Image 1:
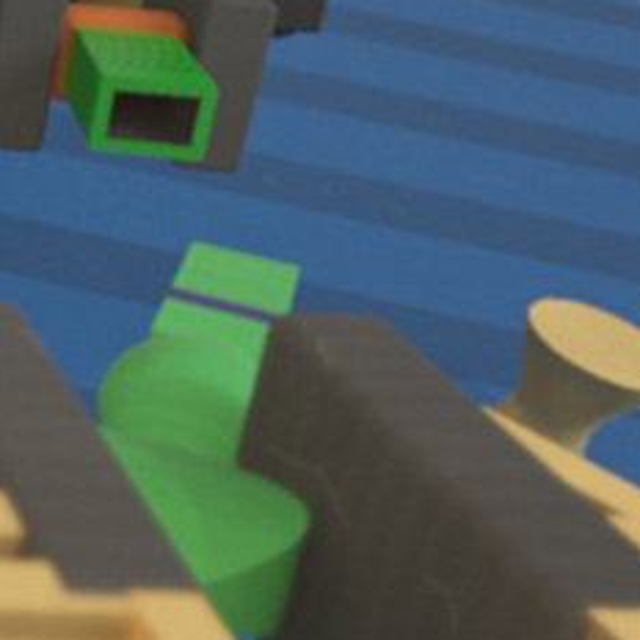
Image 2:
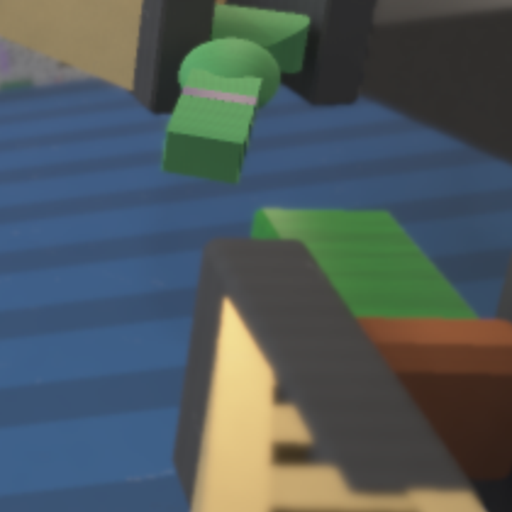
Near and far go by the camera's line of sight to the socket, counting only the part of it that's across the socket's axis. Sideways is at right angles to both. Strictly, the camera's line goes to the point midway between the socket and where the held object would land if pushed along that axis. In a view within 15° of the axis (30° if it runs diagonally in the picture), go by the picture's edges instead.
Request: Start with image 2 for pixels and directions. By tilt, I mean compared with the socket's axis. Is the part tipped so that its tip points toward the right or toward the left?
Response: Its tip points toward the left.
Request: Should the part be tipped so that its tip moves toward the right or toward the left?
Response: Its tip should move toward the right.
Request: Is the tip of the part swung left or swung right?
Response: It's swung left.
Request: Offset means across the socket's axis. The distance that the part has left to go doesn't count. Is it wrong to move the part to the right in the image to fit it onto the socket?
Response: No
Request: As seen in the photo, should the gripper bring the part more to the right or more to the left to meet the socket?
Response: It should bring it more to the right.
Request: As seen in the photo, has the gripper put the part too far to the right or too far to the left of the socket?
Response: It has put it too far to the left.
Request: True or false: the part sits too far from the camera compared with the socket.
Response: True
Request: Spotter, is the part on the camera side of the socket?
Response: No
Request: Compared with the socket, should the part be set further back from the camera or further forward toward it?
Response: Further forward
